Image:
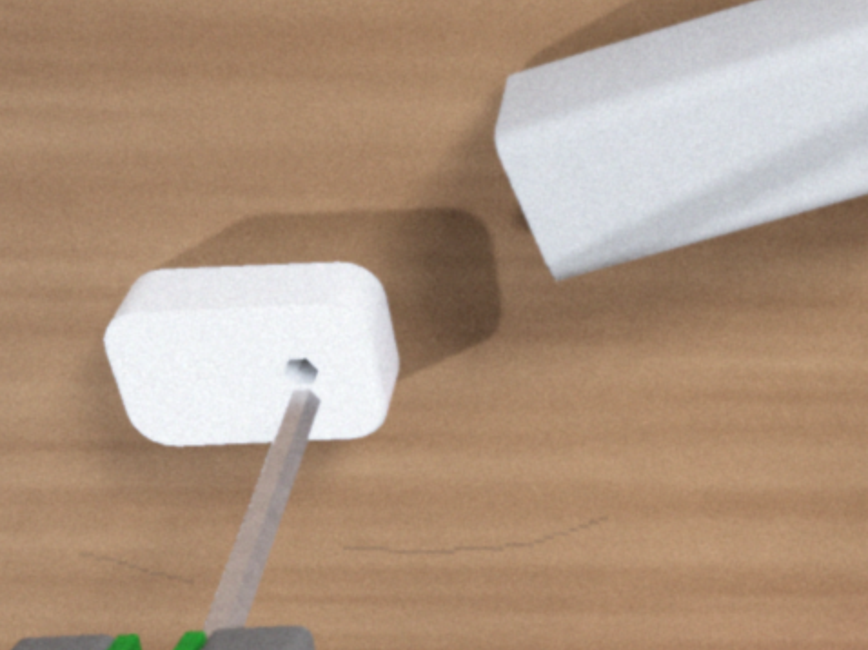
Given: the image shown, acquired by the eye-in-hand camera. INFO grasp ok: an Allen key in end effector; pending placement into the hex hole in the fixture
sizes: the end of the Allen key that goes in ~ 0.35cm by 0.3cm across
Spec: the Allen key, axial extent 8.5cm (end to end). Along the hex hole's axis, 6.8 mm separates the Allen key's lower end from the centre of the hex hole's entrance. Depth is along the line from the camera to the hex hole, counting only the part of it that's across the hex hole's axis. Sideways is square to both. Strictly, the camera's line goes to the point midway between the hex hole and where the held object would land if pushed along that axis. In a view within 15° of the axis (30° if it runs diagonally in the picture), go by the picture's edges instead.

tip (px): (305, 400)
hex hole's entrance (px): (301, 371)
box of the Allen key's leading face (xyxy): [288, 387, 321, 412]
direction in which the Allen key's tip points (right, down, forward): [-0.05, -0.59, 0.81]
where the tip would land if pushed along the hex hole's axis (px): (318, 363)
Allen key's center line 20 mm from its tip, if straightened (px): (260, 525)
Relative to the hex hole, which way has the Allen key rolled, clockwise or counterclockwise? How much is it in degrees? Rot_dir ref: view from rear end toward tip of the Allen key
0°
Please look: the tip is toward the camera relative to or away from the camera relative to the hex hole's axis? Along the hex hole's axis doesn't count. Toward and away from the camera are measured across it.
toward
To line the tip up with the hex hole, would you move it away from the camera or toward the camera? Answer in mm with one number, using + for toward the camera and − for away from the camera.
-1.8
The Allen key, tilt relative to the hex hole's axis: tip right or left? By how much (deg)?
0°
